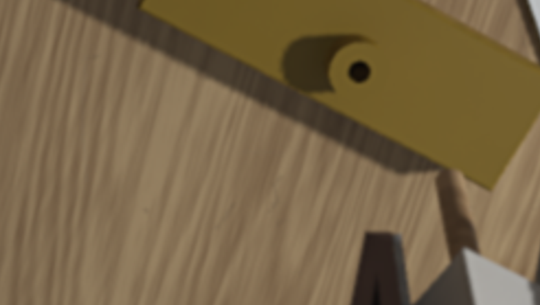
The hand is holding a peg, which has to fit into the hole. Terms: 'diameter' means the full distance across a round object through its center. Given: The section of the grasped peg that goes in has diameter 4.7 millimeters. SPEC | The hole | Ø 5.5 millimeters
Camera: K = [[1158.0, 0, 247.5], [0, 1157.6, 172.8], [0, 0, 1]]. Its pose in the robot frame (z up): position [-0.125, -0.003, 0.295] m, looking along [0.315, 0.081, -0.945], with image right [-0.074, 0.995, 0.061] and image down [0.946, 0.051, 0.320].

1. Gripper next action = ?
Tilt the peg's tail end 4.6° right and 15.9° up in the image, pivoting on its tip. Shift the peg 1.0 mm left and 3.5 mm down in the image. Then push it straight in.
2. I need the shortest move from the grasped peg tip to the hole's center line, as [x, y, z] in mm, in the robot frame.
[3.5, -0.7, 0.0]
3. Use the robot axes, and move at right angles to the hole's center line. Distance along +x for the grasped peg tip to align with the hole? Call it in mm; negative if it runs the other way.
+3.5
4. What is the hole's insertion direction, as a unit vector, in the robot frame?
[0.00, 0.00, -1.00]
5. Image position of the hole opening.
(359, 72)
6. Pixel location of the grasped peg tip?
(448, 180)
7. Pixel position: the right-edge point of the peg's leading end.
(463, 181)
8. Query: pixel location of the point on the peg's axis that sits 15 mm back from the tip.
(460, 237)
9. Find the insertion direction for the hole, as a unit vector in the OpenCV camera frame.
[-0.06, -0.32, 0.95]
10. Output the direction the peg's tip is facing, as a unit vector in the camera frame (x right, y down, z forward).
[0.02, -0.57, 0.82]
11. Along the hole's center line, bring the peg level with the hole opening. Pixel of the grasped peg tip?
(364, 57)
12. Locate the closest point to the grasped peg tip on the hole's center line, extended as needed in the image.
(441, 200)
